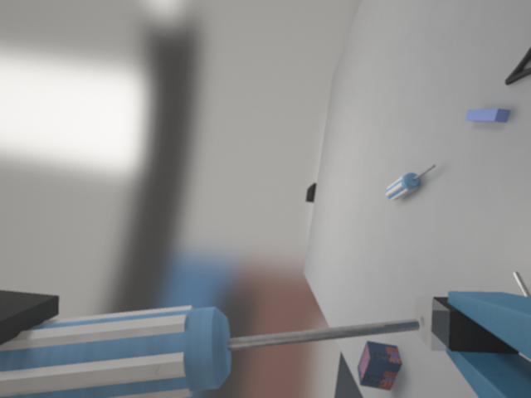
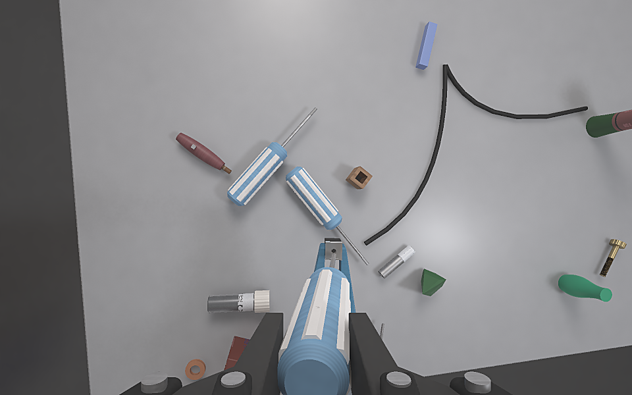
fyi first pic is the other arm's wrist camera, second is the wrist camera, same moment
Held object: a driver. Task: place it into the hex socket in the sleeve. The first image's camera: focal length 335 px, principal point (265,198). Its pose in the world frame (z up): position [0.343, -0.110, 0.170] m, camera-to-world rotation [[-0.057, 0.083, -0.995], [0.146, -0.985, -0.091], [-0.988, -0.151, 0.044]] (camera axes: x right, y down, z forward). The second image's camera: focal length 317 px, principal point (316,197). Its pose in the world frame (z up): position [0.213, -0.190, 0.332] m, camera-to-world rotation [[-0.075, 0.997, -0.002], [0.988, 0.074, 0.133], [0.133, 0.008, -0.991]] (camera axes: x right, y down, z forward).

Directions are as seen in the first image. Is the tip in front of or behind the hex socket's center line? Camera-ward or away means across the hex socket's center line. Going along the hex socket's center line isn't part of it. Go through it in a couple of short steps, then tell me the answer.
Tip at (417,324), hex socket at (422,321)
Gap along the axis ≈ 2.3 mm
Pushed straight in, it lands at (426,324)
Its miss has a component of 3.0 px toward the viewer
Scale that way ≈ 1.41 px/mm
Offset = 3.0 / 1.41 = 2.1 mm
Final answer: in front

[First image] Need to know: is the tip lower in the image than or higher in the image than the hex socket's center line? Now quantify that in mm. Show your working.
Tip at (417,324), hex socket at (422,321)
Gap along the axis ≈ 2.3 mm
Pushed straight in, it lands at (426,324)
Its miss has a component of 2.8 px toward the bottom of the picture
Scale that way ≈ 3.74 px/mm
Offset = 2.8 / 3.74 = 0.7 mm
Final answer: lower, 0.7 mm

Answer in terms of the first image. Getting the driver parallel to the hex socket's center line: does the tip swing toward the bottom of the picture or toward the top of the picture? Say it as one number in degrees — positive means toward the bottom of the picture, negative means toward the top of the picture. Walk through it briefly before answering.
Tip at (417,324)
50 mm back along its center line: (241,343)
If it were straight, that would be at (242,317)
The difference has a component of 25.0 px toward the bottom of the picture
At about 3.78 px/mm, that's 25.0 / 3.78 = 6.6 mm
Its rear end leans asin(6.6 / 50) = 8° that way, so its tip points toward the top of the picture
Final answer: +8

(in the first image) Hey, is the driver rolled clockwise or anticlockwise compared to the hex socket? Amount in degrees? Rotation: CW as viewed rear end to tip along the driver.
Unclear from this view: somewhere between 10° clockwise and 31° anticlockwise. A closer look or another angle would help.

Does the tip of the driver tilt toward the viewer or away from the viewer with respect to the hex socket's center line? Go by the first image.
away
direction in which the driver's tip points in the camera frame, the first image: [1.00, -0.09, 0.04]
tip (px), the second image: (334,255)
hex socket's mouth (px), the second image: (333,251)
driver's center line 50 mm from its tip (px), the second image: (329,282)
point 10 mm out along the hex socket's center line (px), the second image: (334,253)
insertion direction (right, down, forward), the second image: [0.00, 0.00, 1.00]
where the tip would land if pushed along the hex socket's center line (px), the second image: (333,254)
